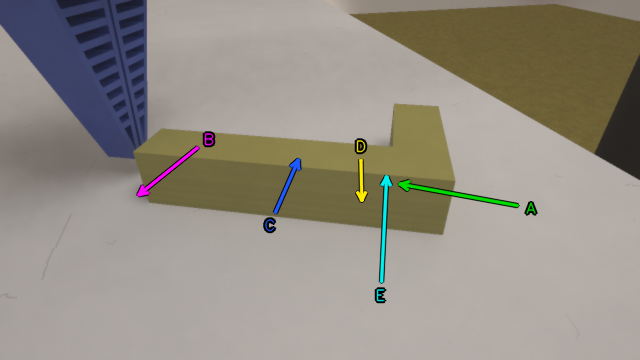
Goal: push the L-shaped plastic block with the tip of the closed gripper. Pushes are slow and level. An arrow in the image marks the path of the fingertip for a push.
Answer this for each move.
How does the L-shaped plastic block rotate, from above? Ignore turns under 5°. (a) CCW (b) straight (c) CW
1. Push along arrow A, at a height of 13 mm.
b
